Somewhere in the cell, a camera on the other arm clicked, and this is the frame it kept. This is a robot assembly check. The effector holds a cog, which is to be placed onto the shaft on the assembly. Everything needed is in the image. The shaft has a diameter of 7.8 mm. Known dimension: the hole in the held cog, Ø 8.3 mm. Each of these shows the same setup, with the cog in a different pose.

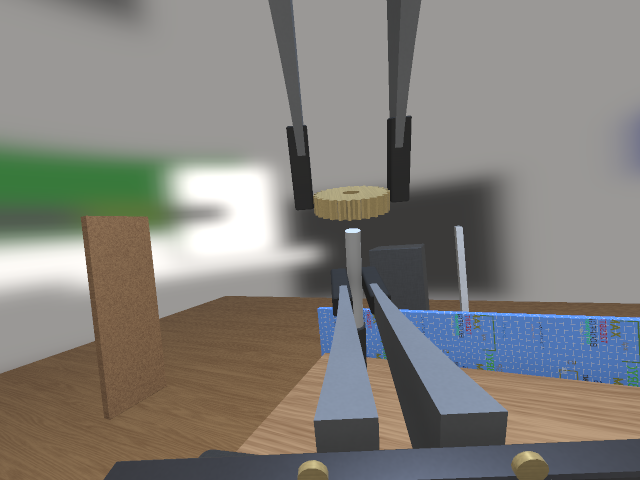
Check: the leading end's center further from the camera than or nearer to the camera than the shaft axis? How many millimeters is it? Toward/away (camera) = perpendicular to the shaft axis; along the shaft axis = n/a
0.0 mm
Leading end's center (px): [351, 210]
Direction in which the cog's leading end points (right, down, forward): [0.08, 0.94, 0.34]

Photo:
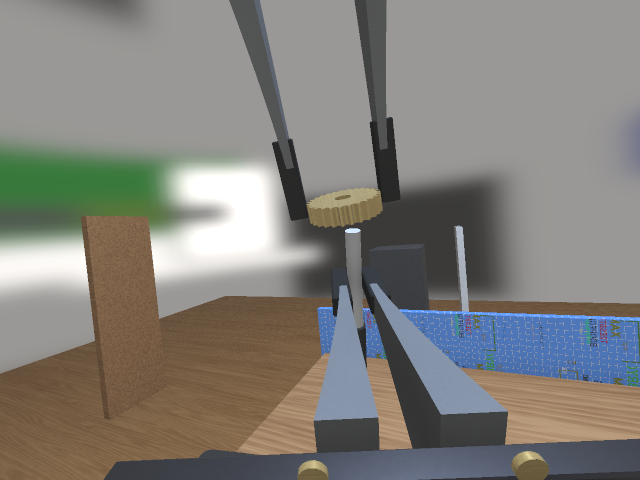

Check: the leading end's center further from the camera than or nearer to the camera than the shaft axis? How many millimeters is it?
Further, 2.0 mm
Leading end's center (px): [345, 214]
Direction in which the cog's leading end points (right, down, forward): [0.20, 0.92, 0.35]

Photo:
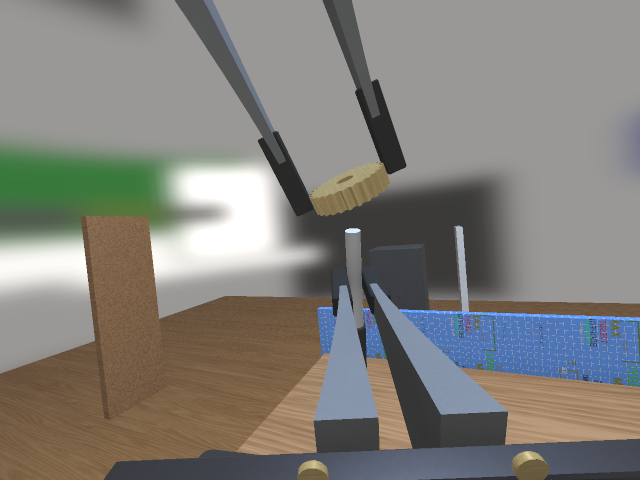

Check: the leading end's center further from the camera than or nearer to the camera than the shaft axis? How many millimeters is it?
Nearer, 3.8 mm
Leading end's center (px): [352, 196]
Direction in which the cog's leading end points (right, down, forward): [0.42, 0.84, 0.35]

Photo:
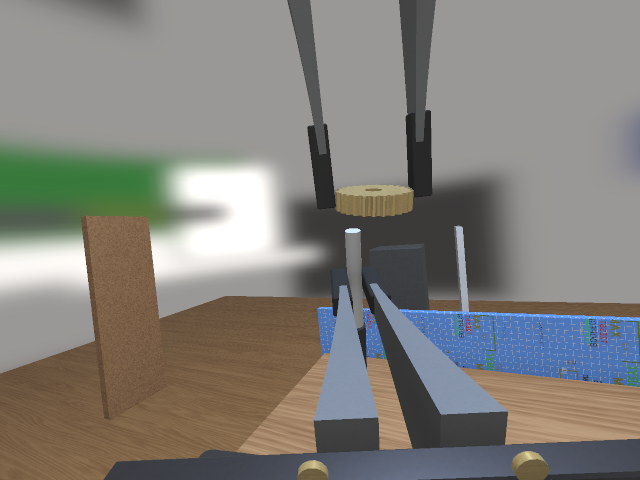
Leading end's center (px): [372, 207]
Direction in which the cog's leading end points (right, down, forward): [0.04, 0.95, 0.32]

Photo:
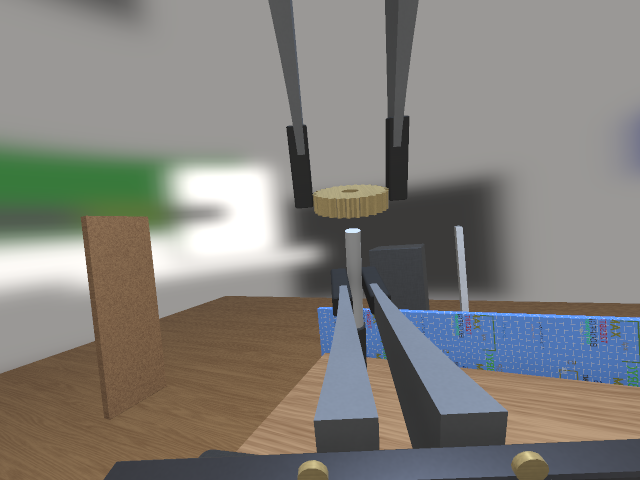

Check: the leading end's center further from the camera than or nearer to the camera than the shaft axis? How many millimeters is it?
Further, 2.5 mm
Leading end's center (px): [350, 208]
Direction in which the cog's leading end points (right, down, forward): [0.08, 0.94, 0.34]

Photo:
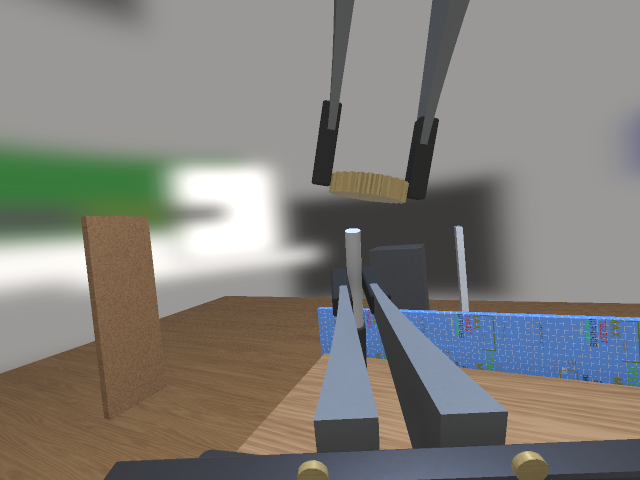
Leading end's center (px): [366, 197]
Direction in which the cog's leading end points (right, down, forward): [-0.15, 0.99, 0.08]

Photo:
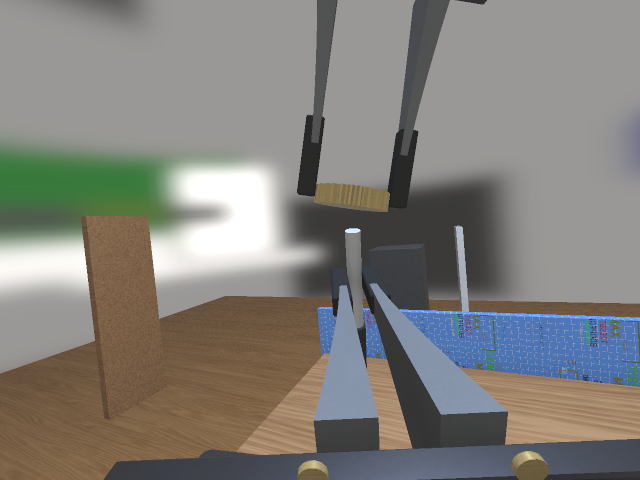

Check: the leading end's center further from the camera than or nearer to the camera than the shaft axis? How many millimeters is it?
Further, 2.9 mm
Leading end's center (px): [350, 207]
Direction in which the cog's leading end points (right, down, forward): [-0.13, 0.99, 0.08]

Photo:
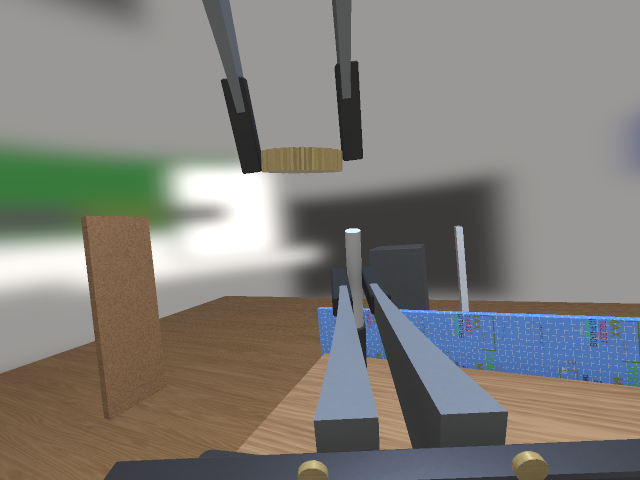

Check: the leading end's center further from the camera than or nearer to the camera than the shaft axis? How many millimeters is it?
Nearer, 2.7 mm
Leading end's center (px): [302, 171]
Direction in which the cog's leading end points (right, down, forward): [0.01, 0.98, 0.20]
